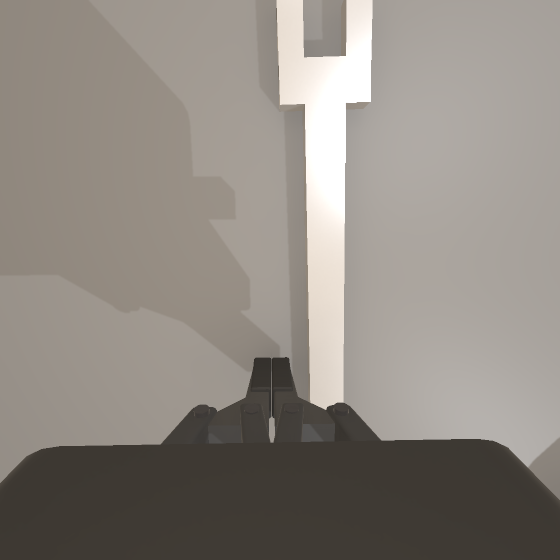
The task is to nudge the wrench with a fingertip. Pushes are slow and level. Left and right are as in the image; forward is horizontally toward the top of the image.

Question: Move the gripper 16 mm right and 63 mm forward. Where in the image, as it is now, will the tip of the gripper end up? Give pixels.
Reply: [314, 217]

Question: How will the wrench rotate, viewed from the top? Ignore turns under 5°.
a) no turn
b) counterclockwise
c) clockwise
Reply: a

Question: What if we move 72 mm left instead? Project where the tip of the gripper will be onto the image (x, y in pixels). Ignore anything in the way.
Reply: [96, 372]

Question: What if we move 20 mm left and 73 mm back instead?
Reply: [230, 512]
